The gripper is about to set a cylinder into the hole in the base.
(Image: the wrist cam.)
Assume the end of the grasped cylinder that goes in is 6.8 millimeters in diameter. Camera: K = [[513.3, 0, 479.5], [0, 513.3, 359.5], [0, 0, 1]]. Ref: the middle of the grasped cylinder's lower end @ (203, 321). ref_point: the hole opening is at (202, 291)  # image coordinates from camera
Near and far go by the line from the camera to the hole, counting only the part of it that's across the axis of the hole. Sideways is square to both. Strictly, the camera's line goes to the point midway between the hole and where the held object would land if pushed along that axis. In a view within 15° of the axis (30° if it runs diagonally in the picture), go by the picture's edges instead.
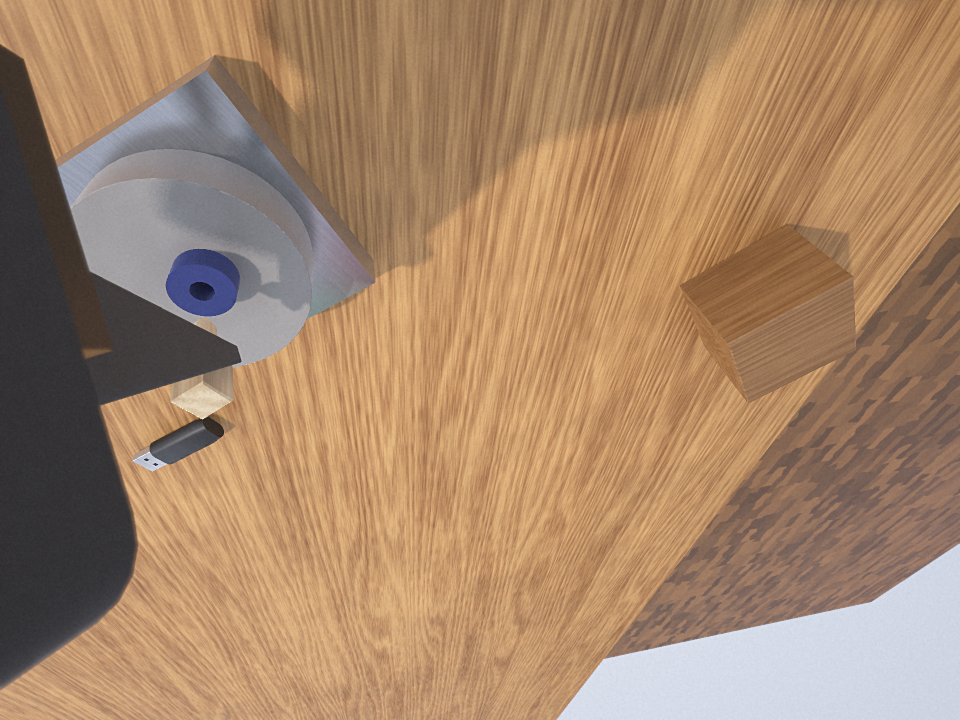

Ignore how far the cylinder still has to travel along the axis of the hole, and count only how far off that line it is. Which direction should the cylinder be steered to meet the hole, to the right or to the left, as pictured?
It should be steered to the left.

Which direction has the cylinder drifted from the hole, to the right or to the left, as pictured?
It has drifted to the right.

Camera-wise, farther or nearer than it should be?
Farther

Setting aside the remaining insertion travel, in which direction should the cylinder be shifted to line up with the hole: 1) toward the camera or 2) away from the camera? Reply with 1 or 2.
1
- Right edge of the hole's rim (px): (214, 294)
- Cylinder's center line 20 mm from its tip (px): (203, 368)
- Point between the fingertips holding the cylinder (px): (215, 361)
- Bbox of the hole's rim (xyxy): [189, 281, 214, 300]
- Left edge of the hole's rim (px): (189, 287)
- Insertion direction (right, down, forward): [-0.20, -0.68, 0.70]
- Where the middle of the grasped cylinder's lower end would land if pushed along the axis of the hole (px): (209, 300)
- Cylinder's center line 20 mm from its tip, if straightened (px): (191, 368)
